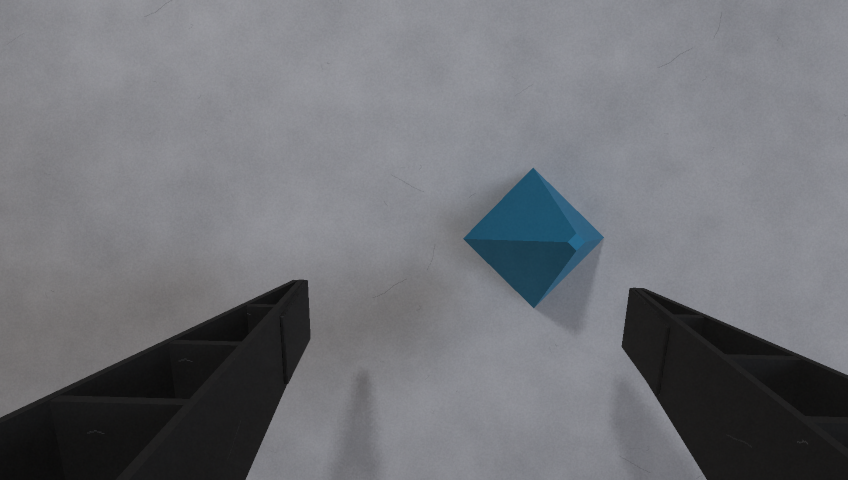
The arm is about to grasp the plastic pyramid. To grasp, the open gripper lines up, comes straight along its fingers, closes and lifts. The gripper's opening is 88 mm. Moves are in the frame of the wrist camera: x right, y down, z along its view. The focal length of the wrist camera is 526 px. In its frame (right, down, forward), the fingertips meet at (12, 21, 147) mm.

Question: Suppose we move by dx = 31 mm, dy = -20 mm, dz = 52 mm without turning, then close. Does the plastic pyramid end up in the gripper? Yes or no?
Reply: Yes

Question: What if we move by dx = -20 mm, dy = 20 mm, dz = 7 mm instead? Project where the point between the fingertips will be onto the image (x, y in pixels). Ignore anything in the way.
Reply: (395, 378)

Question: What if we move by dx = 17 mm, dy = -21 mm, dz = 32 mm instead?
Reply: (507, 237)

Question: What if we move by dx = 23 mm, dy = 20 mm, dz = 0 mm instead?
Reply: (548, 384)

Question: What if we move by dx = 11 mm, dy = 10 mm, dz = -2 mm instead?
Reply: (505, 351)
